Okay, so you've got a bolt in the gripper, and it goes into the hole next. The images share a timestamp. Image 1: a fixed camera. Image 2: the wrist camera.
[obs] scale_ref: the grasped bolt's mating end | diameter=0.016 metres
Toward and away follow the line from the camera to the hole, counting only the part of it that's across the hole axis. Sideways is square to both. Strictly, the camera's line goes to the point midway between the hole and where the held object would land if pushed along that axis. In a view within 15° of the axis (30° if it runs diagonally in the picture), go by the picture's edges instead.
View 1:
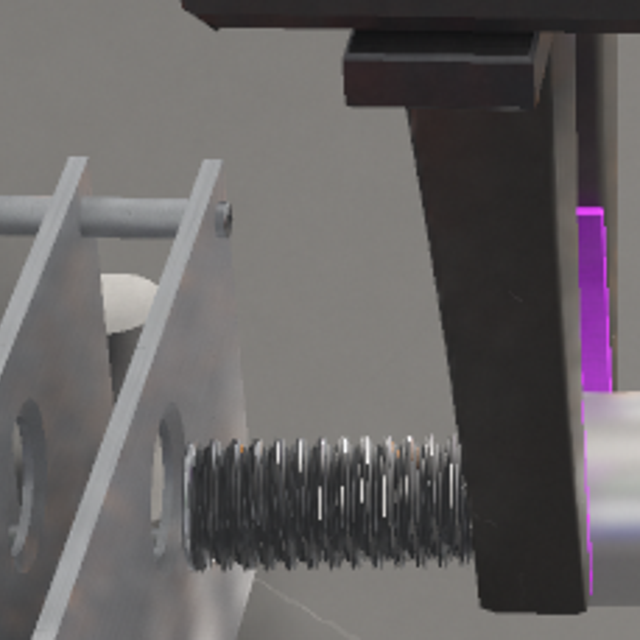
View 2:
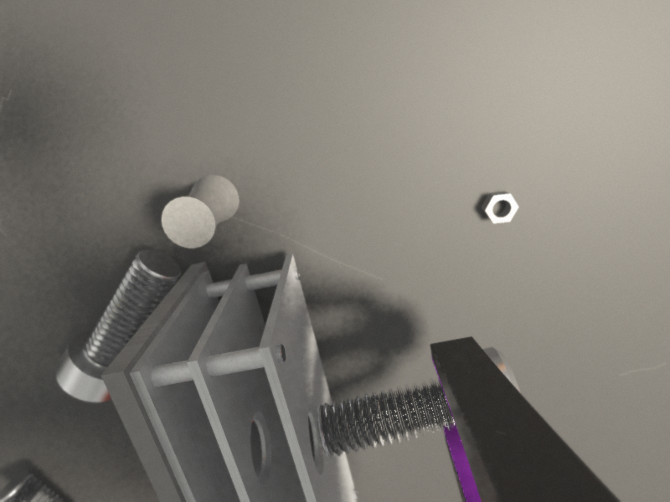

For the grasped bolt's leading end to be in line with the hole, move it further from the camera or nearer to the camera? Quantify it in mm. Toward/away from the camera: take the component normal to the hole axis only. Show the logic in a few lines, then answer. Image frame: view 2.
View 2: tip at (323, 430), hole at (316, 437)
View 1: tip at (189, 505), hole at (169, 490)
Let g be the gap along the axis, d the offset away from view 2's camera, and s the offset downward in view 2
s ≈ -1.5 mm
In view 2 it looks 2.5 mm out along the axis: 0.98 g + 0.18 d = 2.5
In view 1 it looks 1.7 mm across the axis (down is positive): 0.99 d - 0.13 s = 1.7
Solving: g = 2.3 mm, d = 1.5 mm
Answer: 1.5 mm nearer
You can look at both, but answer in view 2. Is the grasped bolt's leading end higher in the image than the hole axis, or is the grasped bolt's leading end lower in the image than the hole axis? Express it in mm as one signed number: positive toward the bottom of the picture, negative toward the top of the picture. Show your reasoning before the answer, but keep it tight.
Tip at (323, 430), hole at (316, 437)
Gap along the axis ≈ 2.2 mm
Pushed straight in, it lands at (316, 432)
Its miss has a component of 5.2 px toward the top of the picture
Scale that way ≈ 3.56 px/mm
Offset = 5.2 / 3.56 = 1.5 mm
Answer: -1.5
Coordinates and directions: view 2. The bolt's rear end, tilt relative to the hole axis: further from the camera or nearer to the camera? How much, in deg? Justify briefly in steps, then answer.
If it were straight, the bolt would be seen about 81° from end-on
It's seen about 78° from end-on
Its rear end leans 81 - 78 = 3° nearer to the camera, so its tip points further from the camera
Answer: 3° nearer
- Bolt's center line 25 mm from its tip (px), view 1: (401, 502)
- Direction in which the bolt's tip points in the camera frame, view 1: [-1.00, 0.03, 0.09]
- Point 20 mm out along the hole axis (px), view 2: (381, 426)
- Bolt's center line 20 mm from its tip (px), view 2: (387, 416)
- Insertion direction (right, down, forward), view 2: [-0.98, 0.20, 0.07]
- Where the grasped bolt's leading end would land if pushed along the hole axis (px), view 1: (170, 505)
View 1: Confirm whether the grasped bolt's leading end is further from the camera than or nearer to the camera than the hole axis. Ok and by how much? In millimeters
1.2 mm further
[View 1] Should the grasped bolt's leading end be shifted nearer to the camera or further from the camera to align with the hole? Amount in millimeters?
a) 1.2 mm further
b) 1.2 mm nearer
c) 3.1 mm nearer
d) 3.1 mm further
b
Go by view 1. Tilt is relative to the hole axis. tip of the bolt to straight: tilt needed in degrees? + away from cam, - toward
+3°
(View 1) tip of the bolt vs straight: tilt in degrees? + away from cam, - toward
-3°
